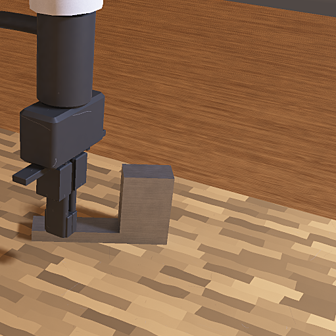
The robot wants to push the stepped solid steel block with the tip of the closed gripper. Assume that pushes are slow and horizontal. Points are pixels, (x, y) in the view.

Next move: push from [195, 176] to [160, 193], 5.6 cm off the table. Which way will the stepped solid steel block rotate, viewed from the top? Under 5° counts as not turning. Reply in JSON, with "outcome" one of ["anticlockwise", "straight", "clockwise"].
{"outcome": "clockwise"}
